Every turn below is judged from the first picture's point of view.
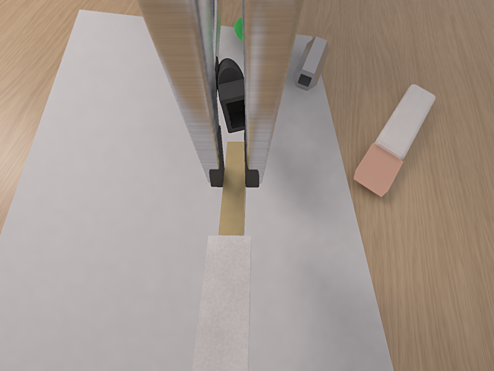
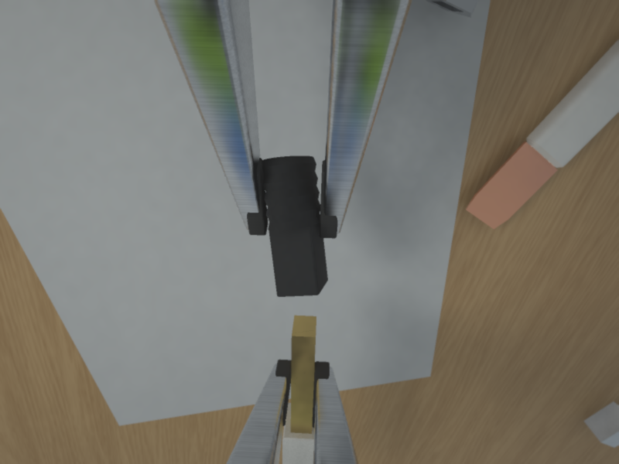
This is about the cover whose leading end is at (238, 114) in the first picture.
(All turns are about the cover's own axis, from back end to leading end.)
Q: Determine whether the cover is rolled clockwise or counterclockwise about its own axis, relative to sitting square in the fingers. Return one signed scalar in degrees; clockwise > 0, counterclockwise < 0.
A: -10.6
